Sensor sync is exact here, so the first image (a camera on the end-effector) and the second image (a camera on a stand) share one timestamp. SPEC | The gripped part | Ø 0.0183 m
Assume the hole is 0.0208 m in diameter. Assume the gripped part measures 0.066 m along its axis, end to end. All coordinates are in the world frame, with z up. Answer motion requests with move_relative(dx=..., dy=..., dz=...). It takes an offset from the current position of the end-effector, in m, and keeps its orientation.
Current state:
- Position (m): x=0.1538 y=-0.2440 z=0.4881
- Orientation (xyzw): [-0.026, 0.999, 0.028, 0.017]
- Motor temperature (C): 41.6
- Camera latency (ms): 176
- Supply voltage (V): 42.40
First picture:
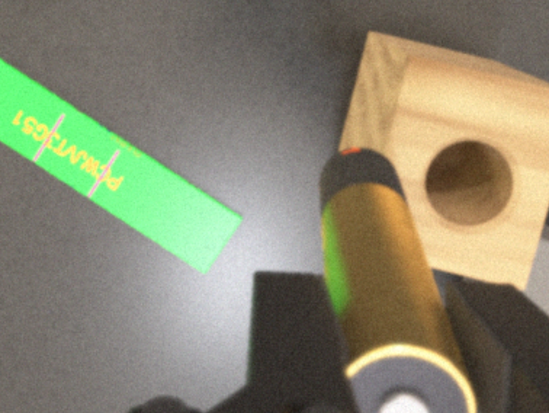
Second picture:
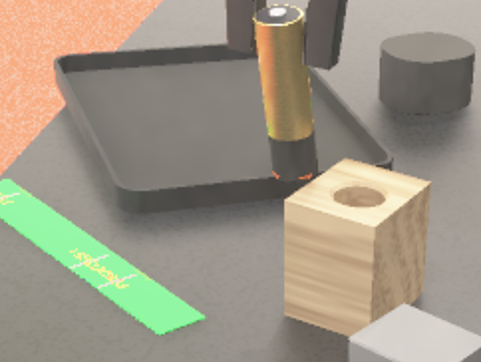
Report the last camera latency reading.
176 ms
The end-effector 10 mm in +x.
move_relative(dx=0.0100, dy=0.0000, dz=0.0000)
